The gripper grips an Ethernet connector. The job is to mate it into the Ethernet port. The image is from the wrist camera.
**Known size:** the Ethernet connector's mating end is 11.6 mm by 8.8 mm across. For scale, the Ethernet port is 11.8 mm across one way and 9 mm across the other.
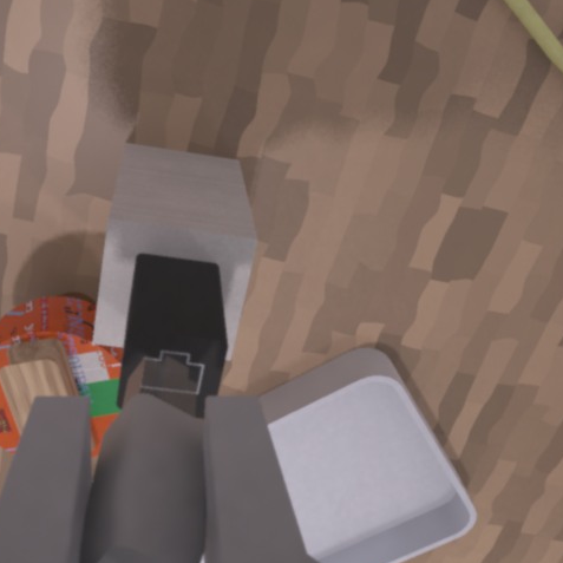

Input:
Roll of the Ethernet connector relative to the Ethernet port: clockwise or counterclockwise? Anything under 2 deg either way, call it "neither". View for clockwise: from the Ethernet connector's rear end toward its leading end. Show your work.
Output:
Across its leading end, its midline runs from (137, 366) to (188, 393)
Matched to the Ethernet port, that would run from (133, 375) to (192, 384)
So it's rolled about 23° clockwise
Answer: clockwise

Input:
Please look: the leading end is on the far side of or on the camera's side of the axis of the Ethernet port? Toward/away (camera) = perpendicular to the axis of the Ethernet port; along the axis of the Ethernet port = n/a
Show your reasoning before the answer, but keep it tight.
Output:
Leading end at (162, 380), Ethernet port at (171, 375)
Gap along the axis ≈ 8.6 mm
Pushed straight in, it lands at (163, 354)
Its miss has a component of 21.3 px towards the camera
Scale that way ≈ 4.0 px/mm
Offset = 21.3 / 4.0 = 5.3 mm
Answer: camera's side
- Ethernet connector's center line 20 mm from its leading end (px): (153, 453)
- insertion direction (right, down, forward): [-0.04, -0.43, 0.90]
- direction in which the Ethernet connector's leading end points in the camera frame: [0.02, -0.43, 0.90]
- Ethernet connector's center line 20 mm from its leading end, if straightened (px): (160, 453)
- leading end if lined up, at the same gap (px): (170, 402)
